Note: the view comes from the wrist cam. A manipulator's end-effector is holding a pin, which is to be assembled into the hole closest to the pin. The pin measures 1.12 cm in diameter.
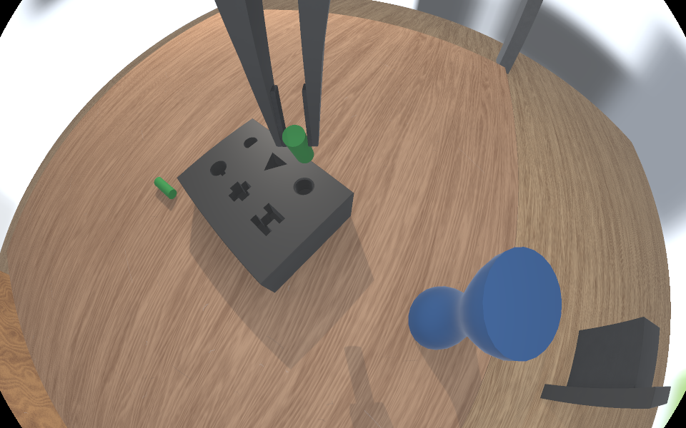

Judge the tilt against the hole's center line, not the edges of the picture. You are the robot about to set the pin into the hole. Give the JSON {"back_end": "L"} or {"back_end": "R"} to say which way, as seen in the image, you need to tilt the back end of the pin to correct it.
{"back_end": "R"}

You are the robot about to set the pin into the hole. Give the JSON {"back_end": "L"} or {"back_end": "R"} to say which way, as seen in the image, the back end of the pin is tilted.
{"back_end": "L"}

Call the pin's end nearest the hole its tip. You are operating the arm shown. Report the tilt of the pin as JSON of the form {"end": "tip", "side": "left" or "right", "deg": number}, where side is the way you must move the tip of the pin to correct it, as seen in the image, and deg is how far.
{"end": "tip", "side": "left", "deg": 7}

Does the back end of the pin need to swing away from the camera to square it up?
Yes

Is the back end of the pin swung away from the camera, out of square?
No

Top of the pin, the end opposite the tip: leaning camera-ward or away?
Camera-ward

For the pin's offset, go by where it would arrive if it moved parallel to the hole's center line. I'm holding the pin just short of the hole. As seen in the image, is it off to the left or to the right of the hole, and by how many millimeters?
To the right, 4.4 mm

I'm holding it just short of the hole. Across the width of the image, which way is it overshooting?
To the right.

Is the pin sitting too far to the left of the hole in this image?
No
